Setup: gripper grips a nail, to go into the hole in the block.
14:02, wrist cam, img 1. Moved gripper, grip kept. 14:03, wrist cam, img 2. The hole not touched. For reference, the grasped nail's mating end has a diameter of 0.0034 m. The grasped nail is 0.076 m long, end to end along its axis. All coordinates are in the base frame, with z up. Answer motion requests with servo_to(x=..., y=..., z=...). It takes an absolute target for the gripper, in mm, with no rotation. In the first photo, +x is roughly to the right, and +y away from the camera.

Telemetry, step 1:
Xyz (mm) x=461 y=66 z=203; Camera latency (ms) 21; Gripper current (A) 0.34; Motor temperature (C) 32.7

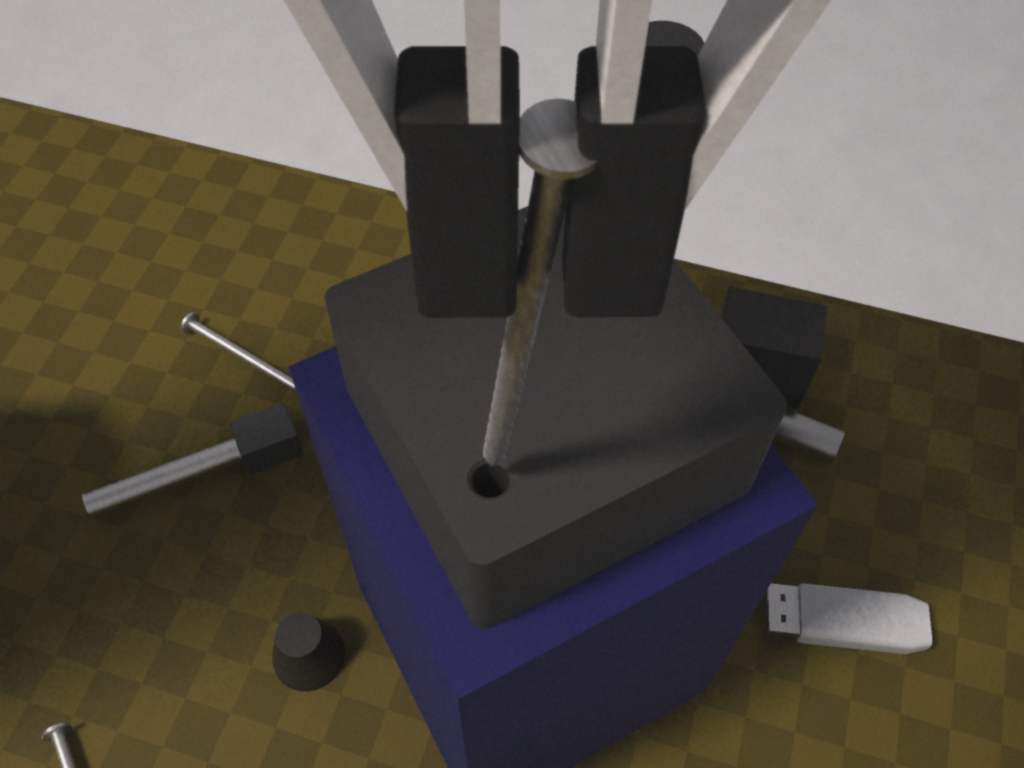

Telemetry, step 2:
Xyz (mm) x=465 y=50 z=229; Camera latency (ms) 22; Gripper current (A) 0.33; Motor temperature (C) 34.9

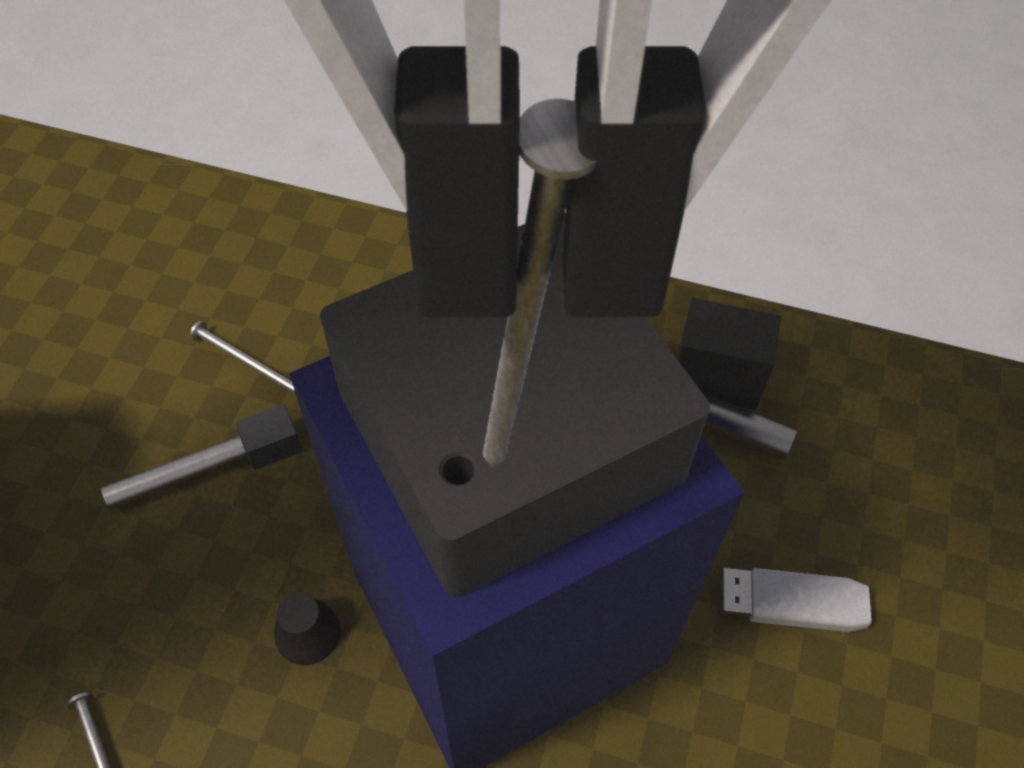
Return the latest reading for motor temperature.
34.9 C

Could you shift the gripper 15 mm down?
servo_to(x=465, y=50, z=214)

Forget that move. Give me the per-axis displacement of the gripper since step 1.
x=4 y=-16 z=26
